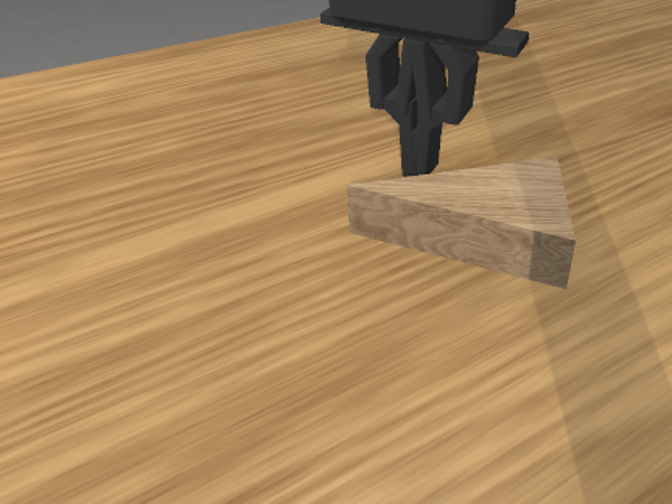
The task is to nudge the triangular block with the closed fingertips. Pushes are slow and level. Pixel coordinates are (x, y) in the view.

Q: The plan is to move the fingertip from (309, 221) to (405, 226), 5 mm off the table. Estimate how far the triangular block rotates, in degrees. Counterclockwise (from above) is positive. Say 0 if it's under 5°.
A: 0
